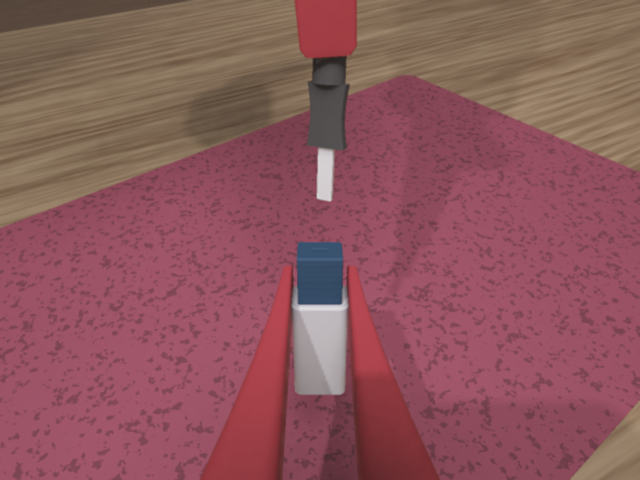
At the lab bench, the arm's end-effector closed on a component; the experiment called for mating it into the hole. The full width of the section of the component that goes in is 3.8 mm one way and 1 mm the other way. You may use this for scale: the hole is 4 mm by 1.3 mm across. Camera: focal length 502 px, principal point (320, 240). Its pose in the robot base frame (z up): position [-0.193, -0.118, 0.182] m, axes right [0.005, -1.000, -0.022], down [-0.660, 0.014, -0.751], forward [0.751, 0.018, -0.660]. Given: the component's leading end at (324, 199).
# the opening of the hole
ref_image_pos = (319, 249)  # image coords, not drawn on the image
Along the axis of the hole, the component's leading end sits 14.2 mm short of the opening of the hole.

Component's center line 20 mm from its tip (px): (327, 118)
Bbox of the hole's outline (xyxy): [312, 248, 327, 251]
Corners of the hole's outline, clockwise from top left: (312, 248), (327, 248), (327, 251), (312, 251)
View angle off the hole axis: 60°
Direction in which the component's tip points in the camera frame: [-0.03, 0.91, 0.42]
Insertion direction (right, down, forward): [0.00, 0.88, 0.48]
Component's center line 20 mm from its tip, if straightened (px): (325, 119)
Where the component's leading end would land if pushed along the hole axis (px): (324, 249)
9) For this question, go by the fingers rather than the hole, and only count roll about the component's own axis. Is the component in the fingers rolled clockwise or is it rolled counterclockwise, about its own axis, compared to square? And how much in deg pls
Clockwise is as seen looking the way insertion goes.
Hard to tell from this view: somewhere between 46° clockwise and 15° clockwise. I'd look again from closer, or from another side.
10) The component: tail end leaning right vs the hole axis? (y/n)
Yes
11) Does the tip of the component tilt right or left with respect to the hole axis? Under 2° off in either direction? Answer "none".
none
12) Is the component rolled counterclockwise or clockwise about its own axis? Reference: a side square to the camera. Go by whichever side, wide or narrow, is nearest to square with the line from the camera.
Clockwise
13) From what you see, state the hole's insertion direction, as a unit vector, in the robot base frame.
[-0.22, 0.02, -0.98]
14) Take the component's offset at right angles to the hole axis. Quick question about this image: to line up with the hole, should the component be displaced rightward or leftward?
It should be displaced leftward.
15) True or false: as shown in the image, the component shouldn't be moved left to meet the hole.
False
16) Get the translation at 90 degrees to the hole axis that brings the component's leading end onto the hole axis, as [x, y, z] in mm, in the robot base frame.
[-0.5, 1.2, 0.1]
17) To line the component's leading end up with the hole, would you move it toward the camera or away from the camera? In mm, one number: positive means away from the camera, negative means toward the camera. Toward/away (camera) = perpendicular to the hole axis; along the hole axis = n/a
-0.5
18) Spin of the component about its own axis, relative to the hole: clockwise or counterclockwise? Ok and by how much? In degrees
Hard to tell from this view: somewhere between 42° clockwise and 11° clockwise. I'd look again from closer, or from another side.
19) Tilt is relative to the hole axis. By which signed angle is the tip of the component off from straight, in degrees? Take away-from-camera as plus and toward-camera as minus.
-4°
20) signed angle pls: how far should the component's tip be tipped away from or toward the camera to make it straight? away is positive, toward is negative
+4°
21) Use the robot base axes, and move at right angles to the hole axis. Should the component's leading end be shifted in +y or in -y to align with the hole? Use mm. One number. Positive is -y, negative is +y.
-1.2
